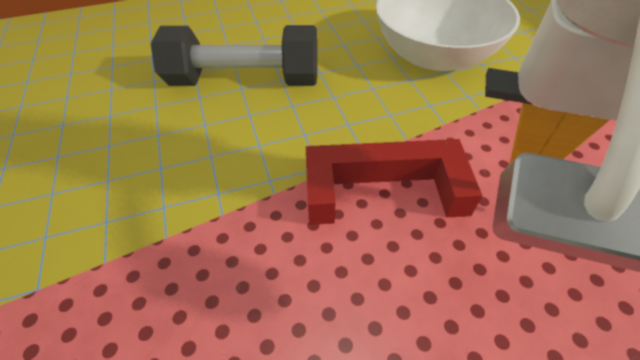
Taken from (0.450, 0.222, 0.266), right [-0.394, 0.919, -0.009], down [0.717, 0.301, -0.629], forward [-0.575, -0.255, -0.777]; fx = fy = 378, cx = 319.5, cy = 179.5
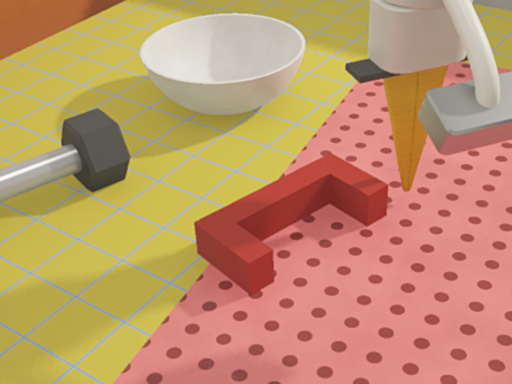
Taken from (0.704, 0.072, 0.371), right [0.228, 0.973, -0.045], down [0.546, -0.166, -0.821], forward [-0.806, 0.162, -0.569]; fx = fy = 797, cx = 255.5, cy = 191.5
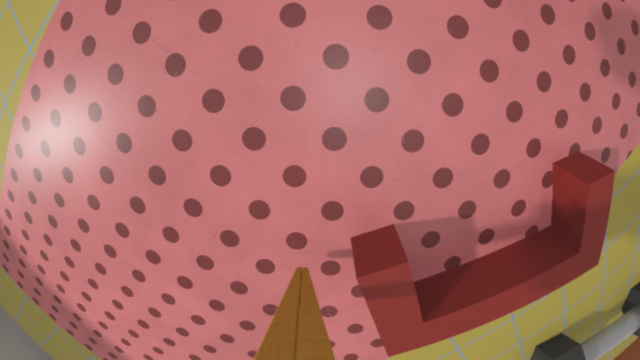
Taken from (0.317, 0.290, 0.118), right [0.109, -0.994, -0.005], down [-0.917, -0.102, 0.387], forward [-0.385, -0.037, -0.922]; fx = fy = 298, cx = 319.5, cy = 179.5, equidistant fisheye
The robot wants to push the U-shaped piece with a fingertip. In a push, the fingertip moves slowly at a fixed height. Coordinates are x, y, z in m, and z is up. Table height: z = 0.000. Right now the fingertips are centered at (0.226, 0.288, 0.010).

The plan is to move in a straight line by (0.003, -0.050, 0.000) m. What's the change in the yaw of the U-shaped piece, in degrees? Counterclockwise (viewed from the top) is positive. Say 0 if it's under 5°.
0

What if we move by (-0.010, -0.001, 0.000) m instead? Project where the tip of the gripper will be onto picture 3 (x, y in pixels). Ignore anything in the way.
(303, 284)

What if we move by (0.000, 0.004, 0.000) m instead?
(294, 269)

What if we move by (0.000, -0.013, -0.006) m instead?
(329, 264)
